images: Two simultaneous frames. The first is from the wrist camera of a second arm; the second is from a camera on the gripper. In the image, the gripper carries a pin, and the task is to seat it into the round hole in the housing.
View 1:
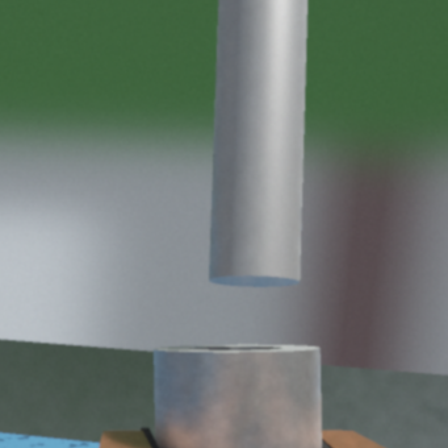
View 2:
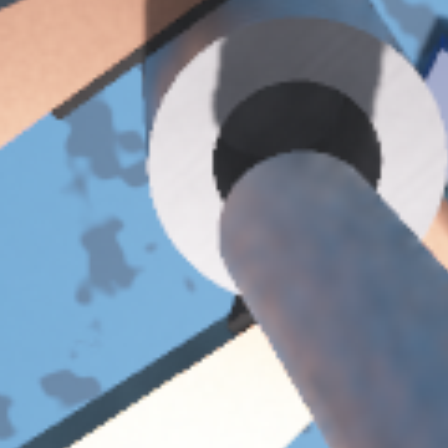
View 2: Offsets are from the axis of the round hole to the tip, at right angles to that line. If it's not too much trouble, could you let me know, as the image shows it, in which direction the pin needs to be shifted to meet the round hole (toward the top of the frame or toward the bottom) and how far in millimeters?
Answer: Toward the top of the frame, 3 mm
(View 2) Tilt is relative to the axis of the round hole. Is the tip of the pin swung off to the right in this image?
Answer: No.
